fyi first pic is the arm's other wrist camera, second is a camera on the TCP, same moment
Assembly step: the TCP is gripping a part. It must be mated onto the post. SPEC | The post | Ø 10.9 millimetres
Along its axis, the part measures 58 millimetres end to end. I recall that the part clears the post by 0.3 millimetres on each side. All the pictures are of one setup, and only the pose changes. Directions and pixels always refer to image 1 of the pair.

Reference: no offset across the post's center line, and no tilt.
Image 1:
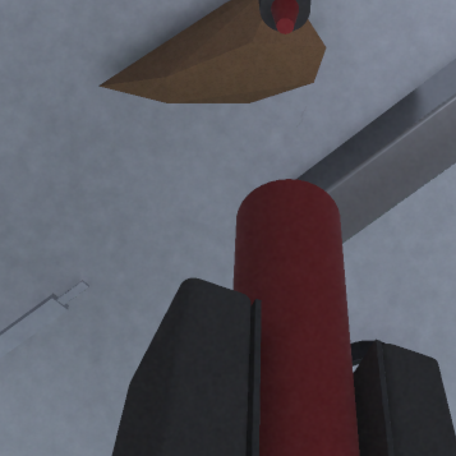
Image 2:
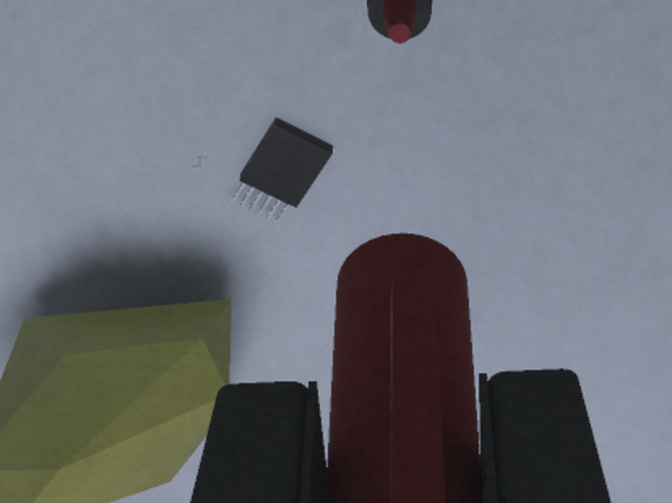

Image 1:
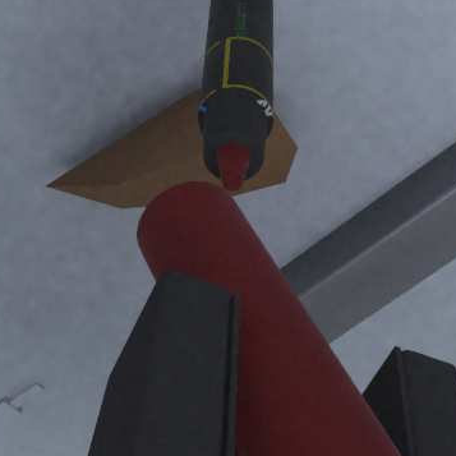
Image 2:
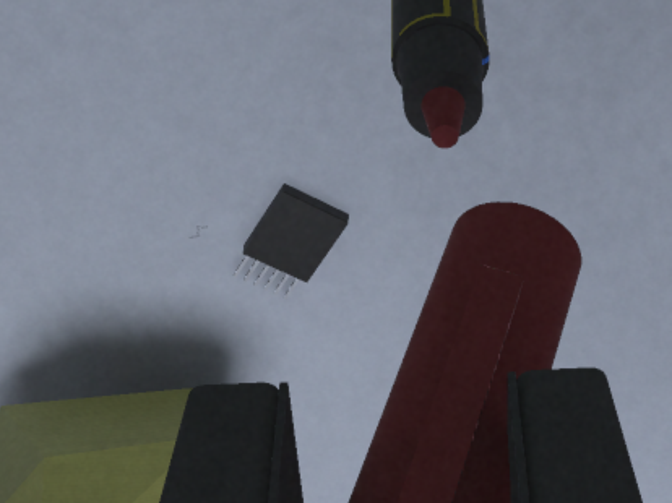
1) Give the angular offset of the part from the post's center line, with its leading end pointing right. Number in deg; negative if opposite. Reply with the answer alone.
-20

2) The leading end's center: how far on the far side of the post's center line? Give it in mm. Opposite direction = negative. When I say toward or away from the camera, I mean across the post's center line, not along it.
-5.0

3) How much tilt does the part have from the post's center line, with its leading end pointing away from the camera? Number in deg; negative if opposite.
5

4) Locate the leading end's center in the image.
(188, 226)

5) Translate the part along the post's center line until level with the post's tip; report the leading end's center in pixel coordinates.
(196, 152)

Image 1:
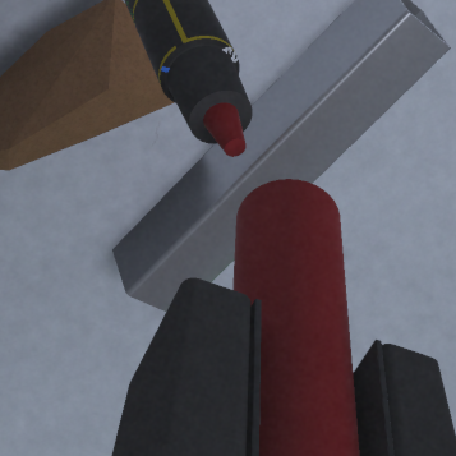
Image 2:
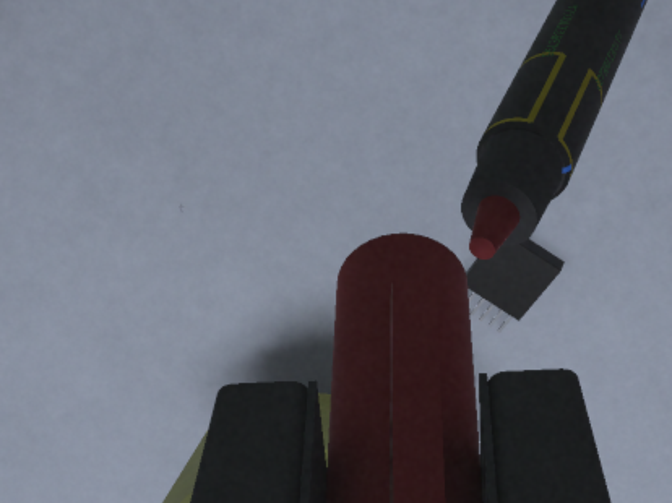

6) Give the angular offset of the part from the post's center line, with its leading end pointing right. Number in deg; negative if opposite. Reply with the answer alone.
15

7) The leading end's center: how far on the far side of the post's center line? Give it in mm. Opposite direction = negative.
5.8

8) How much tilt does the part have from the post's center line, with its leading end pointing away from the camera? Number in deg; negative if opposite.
13

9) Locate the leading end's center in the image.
(288, 221)

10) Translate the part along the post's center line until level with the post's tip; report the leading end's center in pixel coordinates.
(262, 167)

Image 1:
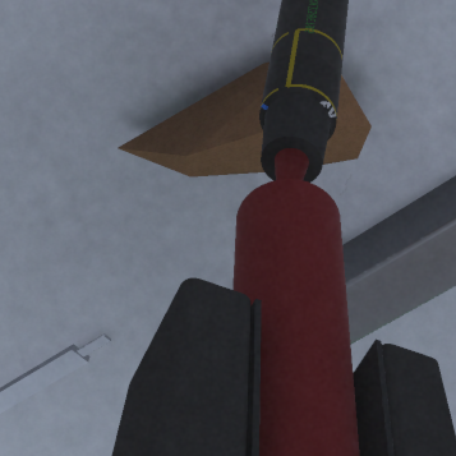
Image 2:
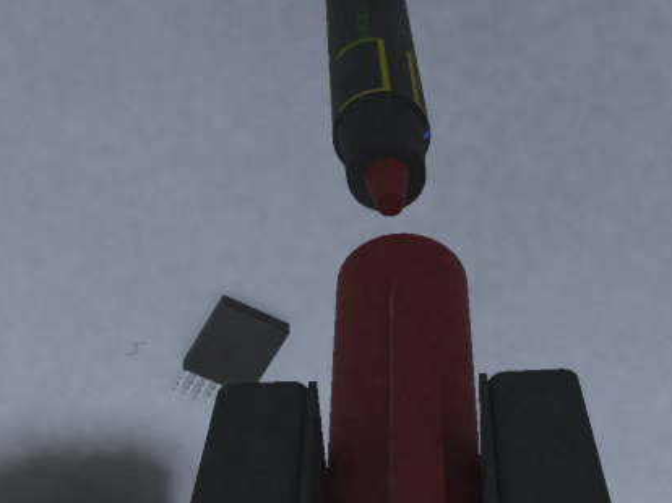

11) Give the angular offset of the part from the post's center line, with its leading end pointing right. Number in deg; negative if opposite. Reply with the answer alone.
-5

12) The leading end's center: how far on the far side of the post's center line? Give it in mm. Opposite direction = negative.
-4.0

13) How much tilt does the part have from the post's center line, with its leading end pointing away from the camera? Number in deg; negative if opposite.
4

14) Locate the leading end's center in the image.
(288, 221)

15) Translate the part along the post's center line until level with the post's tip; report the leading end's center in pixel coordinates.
(295, 170)

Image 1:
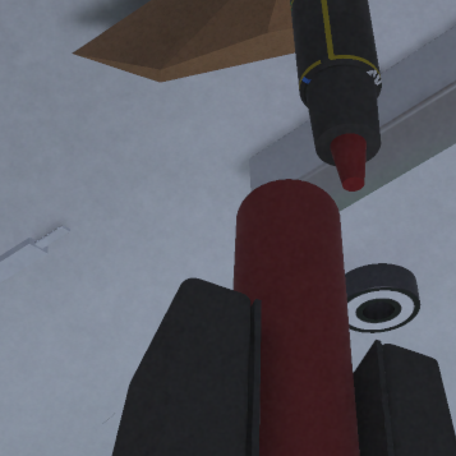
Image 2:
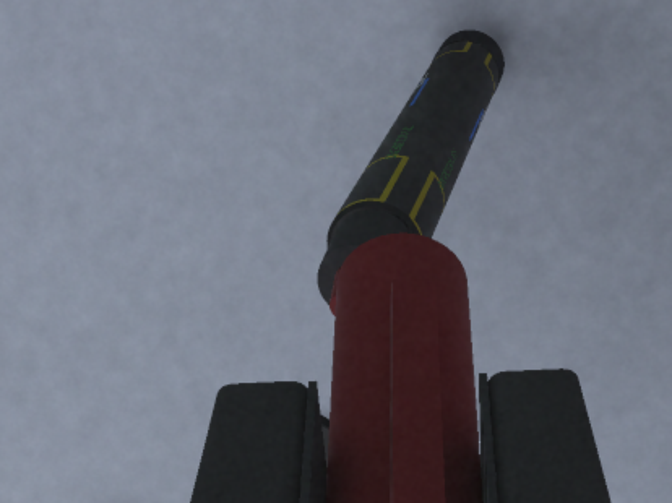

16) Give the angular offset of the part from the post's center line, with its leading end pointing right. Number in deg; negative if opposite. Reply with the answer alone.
2

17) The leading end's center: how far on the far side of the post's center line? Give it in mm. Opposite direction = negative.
0.5

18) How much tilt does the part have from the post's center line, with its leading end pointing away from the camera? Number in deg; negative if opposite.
17

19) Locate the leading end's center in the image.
(288, 221)

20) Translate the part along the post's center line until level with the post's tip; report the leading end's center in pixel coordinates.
(286, 193)

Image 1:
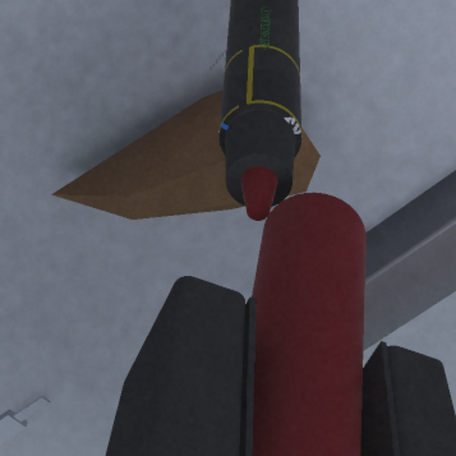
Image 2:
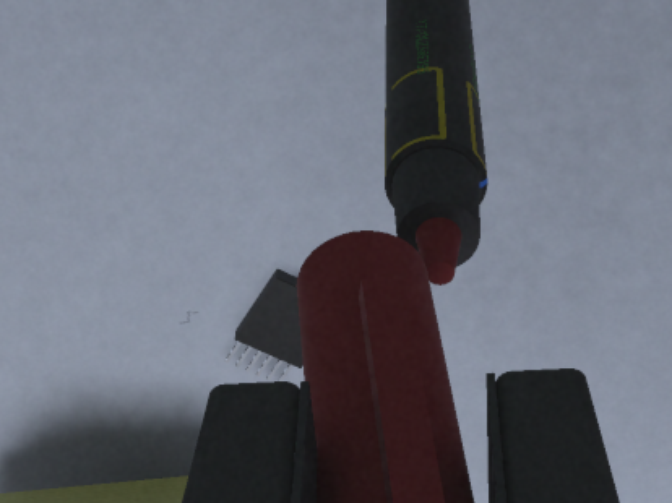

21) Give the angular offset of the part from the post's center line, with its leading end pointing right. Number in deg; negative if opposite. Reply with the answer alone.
4

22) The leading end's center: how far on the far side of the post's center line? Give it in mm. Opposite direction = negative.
3.6

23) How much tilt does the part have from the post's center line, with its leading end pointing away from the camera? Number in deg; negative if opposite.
5

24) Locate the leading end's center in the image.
(314, 235)

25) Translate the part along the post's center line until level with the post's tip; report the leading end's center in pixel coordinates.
(314, 231)
